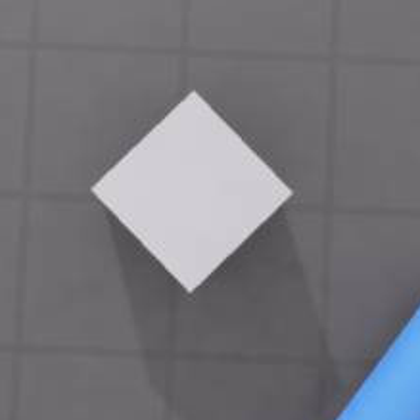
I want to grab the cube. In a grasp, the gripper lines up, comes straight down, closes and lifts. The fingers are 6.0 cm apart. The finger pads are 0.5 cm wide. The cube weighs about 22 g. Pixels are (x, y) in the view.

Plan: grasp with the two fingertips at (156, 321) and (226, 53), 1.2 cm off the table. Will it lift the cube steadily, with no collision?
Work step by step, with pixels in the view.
Way in: clear.
The fingers overlap it by 1.6 cm from their tips.
Width at the pads: 3.7 cm
Once gripped, the pads press on it about 15° from head-on.
Weight: about 22 g
Center of mass: (191, 193), 0.0 cm horizontally from the middle of where it's gripped
The pads can hold that.
Answer: Yes.
